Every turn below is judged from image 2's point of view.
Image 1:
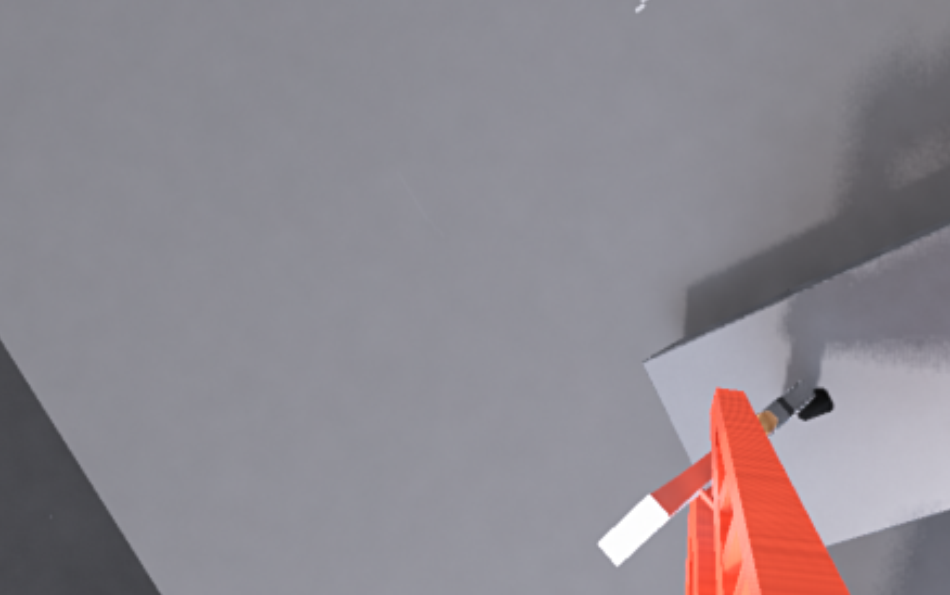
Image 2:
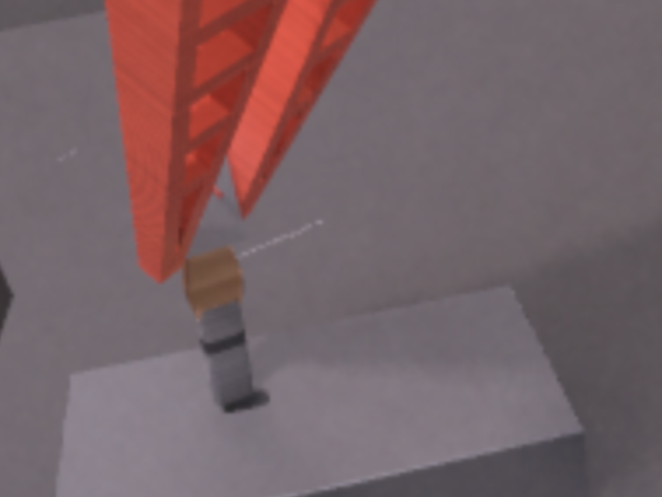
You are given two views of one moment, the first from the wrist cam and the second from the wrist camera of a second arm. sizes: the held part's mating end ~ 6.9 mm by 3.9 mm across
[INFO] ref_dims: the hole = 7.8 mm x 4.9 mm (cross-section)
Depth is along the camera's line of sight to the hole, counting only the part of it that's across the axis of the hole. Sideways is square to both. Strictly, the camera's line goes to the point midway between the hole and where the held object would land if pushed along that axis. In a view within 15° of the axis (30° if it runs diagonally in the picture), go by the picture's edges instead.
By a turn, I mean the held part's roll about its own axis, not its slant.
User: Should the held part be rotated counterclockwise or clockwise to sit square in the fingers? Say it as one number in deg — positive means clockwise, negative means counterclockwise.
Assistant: -26
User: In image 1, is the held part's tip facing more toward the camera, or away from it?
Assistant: away
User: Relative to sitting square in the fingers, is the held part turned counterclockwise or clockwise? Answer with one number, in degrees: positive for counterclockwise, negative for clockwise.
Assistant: -26
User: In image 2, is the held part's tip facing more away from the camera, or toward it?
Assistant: away
